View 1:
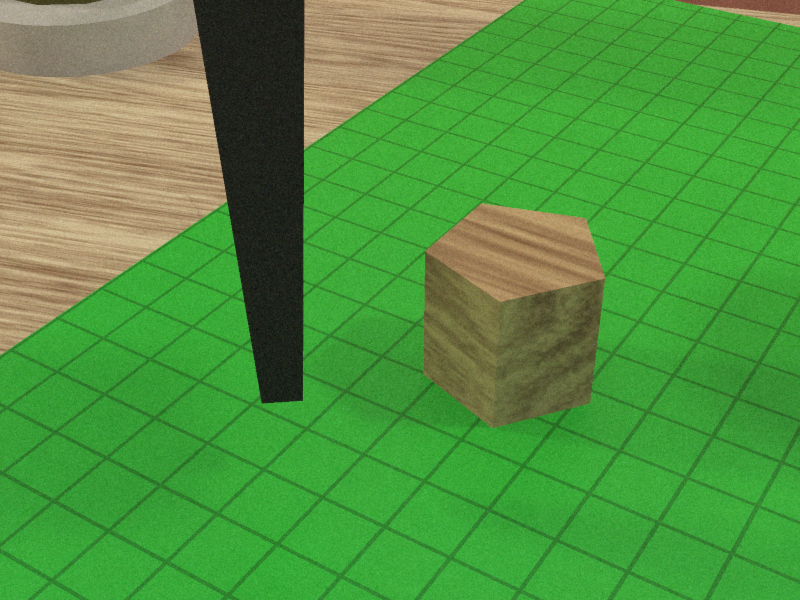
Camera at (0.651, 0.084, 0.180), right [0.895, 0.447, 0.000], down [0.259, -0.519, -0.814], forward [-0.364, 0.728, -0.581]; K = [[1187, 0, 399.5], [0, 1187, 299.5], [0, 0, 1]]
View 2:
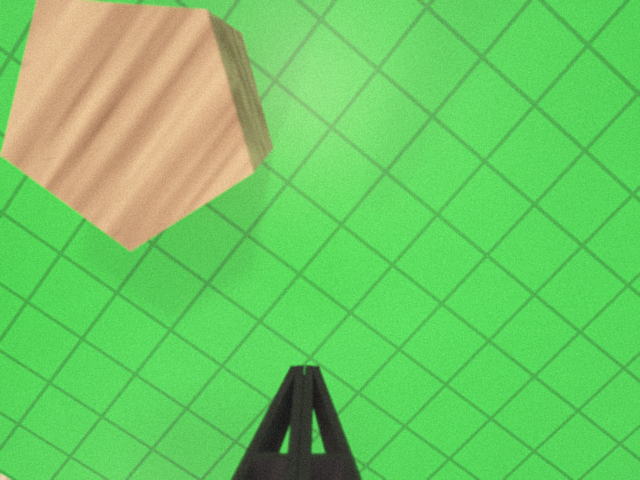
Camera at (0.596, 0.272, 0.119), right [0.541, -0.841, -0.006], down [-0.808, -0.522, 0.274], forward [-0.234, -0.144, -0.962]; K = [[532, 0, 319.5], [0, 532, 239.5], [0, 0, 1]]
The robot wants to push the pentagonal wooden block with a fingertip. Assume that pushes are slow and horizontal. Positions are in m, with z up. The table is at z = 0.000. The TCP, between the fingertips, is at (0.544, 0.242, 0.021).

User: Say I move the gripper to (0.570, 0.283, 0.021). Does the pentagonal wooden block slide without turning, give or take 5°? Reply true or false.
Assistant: true

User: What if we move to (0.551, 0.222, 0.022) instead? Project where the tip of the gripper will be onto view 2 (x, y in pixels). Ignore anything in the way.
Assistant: (403, 409)

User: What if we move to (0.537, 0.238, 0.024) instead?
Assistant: (304, 429)

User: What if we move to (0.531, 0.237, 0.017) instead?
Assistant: (293, 431)

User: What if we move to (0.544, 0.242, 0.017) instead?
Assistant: (305, 374)
